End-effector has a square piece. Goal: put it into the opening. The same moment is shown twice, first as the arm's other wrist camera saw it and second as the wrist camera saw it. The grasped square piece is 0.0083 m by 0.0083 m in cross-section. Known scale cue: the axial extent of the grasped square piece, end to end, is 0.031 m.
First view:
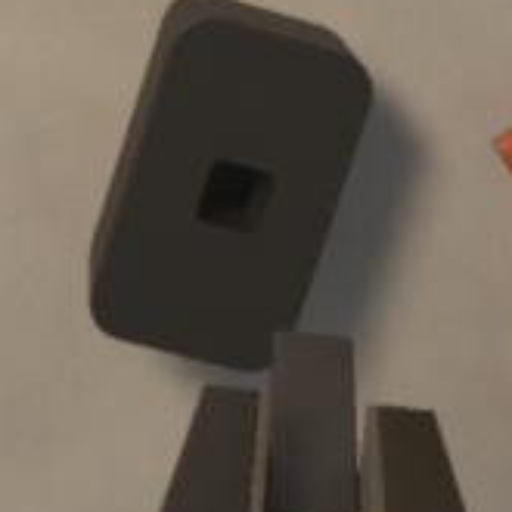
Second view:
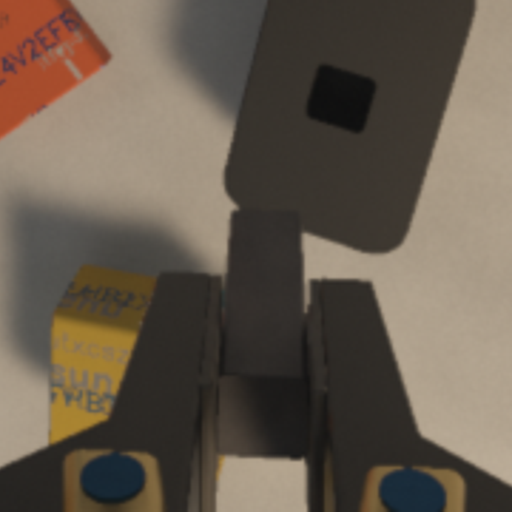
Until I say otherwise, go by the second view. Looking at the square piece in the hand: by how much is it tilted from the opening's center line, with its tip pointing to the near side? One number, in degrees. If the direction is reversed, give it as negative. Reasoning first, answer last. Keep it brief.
If it were straight, the square piece would be seen about 32° from end-on
It's seen about 28° from end-on
Its rear end leans 32 - 28 = 4° to the near side, so its tip points to the far side
Final answer: -4
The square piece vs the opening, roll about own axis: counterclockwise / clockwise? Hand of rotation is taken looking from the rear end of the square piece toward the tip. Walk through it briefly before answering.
Across its tip, its midline runs from [229, 241] to [301, 244]
Matched to the opening, that would run from [230, 233] to [300, 251]
So it's rolled about 13° counterclockwise
Final answer: counterclockwise
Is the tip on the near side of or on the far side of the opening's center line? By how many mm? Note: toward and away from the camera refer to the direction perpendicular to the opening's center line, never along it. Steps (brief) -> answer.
The second view: tip at [265, 242], opening at [340, 98]
The first view: tip at [310, 368], opening at [235, 197]
Let g be the gap along the axis, d the offset away from the second view's camera, and s the offset to the right in the second view
s ≈ -3.6 mm
In the second view it looks 18.2 mm out along the axis: 0.42 g + 0.91 d + 0.02 s = 18.2
In the first view it looks 19.3 mm out along the axis: 0.36 g - 0.75 d - 0.56 s = 19.3
Solving: g = 45.8 mm, d = -1.1 mm
Final answer: near side, 1.1 mm
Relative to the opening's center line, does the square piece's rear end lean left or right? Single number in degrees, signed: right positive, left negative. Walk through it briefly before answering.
Tip at [265, 242]
30 mm back along its center line: [262, 408]
If it were straight, that would be at [206, 415]
The difference has a component of 51.8 px right
At about 11.23 px/mm, that's 51.8 / 11.23 = 4.6 mm
Its rear end leans asin(4.6 / 30) = 9° that way, so its tip points left
Final answer: 9
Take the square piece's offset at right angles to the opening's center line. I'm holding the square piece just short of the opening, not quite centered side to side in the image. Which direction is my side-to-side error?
Leftward.
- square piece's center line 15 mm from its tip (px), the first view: [309, 449]
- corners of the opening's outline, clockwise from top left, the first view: [213, 157], [277, 174], [257, 236], [193, 219]
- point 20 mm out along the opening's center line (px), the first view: [253, 252]
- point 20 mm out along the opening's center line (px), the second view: [322, 159]
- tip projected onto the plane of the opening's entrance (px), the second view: [320, 83]
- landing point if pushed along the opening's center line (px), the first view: [256, 212]
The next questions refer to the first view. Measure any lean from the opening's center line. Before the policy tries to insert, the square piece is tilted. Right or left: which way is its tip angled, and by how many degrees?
Right, 10 degrees
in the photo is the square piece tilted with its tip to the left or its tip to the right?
right
